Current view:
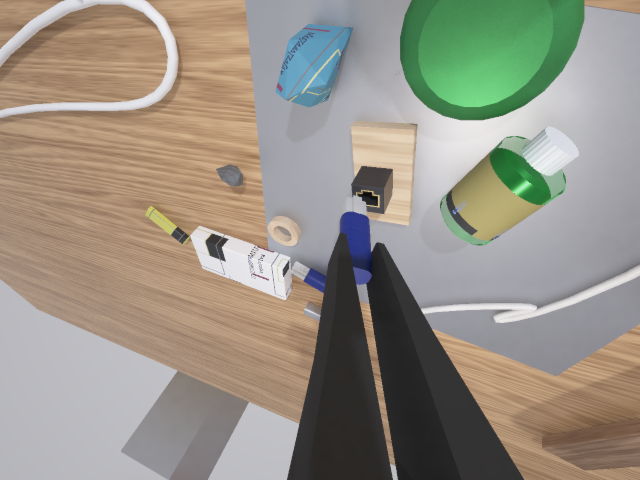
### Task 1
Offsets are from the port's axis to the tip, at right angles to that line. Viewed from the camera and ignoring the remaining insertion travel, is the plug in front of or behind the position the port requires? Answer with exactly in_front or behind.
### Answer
behind

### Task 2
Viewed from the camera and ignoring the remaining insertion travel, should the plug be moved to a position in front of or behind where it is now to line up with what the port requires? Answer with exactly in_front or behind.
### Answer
in_front

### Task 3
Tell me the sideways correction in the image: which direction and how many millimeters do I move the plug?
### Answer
Right, 5.9 mm

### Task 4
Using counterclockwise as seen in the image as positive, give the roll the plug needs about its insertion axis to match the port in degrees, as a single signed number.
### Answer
24

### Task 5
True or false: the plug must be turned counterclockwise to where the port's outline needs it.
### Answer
True

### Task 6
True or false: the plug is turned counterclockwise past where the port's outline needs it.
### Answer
False

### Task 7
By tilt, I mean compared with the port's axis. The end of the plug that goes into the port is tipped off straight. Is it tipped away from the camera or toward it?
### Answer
away

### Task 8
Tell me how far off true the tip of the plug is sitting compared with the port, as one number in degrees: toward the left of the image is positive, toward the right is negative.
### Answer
17°

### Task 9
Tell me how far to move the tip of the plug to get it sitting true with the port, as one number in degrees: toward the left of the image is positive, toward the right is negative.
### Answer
-17°

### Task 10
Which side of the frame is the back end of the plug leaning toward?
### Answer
Right
